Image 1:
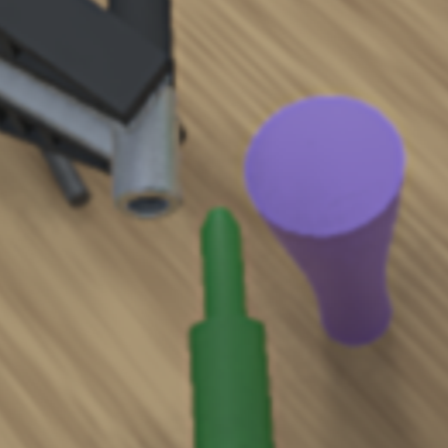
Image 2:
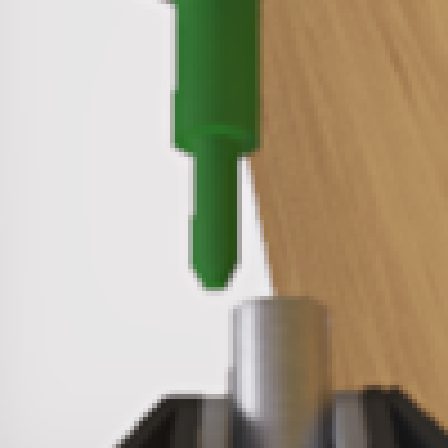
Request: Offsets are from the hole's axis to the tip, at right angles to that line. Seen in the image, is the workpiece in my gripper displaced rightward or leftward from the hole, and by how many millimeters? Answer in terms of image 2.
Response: Leftward, 5.3 mm
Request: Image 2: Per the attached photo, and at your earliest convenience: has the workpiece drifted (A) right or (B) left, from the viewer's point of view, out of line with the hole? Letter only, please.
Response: B
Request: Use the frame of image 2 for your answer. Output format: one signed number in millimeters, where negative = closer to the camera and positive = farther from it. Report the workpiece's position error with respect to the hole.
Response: 8.5
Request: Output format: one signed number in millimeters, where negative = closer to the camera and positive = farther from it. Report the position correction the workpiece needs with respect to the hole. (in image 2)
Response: -8.5
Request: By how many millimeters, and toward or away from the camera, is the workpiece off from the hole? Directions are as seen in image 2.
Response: 8.5 mm away from the camera.
